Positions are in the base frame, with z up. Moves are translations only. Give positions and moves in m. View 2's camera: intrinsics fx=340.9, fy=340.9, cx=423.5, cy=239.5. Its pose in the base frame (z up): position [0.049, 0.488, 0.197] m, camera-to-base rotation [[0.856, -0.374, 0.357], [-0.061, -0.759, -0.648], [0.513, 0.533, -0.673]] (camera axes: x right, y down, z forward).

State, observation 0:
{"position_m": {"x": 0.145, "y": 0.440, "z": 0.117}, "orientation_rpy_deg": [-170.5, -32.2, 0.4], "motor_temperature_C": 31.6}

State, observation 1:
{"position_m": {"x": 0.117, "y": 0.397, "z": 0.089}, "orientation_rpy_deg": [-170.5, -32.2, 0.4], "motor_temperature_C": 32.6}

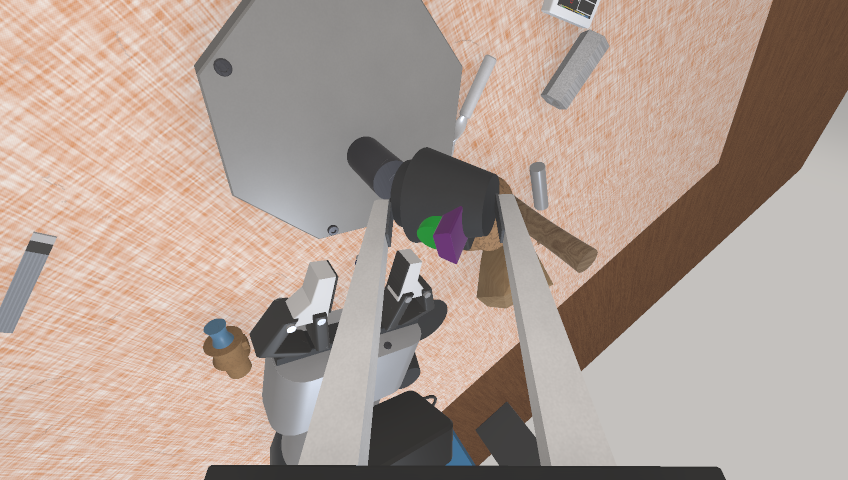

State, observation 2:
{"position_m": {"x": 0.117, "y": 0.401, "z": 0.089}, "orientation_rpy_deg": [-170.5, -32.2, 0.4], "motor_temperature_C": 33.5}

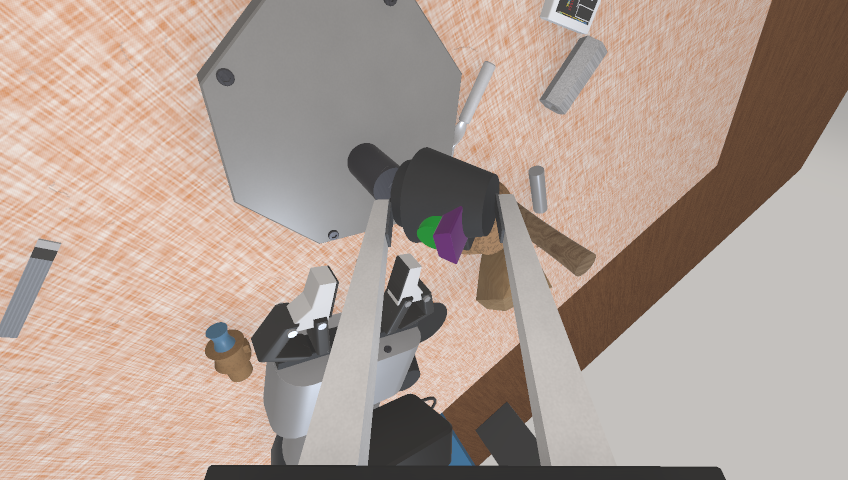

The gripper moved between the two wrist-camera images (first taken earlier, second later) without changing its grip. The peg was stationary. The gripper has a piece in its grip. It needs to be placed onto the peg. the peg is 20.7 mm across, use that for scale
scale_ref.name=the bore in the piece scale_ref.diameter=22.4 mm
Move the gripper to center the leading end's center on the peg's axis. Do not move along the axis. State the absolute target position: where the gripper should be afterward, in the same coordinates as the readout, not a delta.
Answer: {"x": 0.114, "y": 0.401, "z": 0.089}
